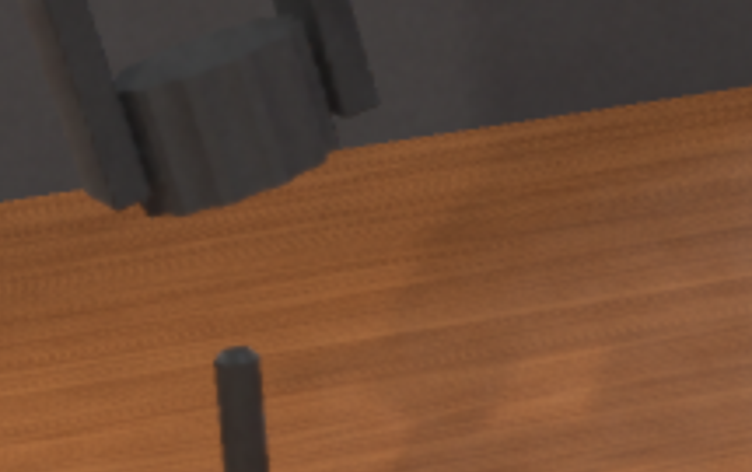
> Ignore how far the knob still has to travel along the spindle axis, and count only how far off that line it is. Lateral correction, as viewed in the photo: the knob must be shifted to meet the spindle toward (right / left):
Left
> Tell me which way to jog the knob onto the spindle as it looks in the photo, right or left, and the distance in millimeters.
Left, 2.6 millimeters
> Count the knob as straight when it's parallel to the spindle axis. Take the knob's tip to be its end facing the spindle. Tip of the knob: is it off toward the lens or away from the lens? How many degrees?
Away from the lens, 3.2°
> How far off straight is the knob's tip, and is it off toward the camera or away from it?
3.2°, away from the camera
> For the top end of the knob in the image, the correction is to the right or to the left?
right
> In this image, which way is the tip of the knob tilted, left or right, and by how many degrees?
Right, 12.6 degrees
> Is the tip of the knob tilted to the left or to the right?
The tip is tilted to the right.
